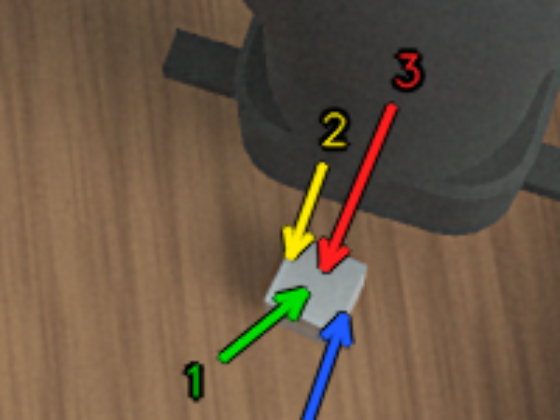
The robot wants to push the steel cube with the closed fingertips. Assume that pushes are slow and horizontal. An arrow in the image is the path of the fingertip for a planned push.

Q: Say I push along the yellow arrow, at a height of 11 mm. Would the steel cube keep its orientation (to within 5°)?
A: No
